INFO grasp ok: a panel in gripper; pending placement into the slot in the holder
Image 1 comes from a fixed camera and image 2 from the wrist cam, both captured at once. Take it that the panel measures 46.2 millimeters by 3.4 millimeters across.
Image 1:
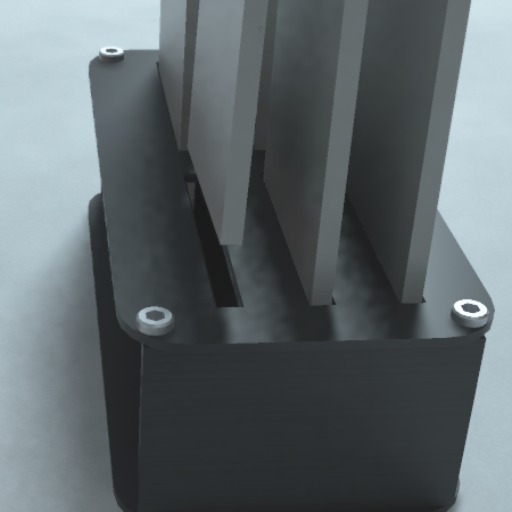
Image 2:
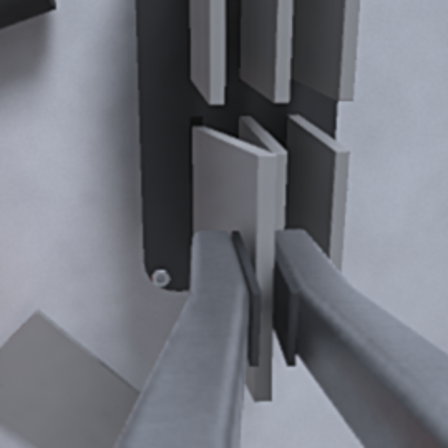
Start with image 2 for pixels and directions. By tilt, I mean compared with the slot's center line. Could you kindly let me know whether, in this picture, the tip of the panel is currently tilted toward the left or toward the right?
The tip is tilted toward the left.

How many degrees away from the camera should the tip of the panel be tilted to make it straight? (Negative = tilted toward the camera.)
-5°

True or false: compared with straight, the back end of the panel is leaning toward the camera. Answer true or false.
true

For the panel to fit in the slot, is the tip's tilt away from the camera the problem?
Yes

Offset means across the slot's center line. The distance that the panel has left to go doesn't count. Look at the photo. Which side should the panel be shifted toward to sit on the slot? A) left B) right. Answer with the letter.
B

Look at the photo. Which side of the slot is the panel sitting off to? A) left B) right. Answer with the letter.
A

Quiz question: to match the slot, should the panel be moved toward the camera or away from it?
Toward it
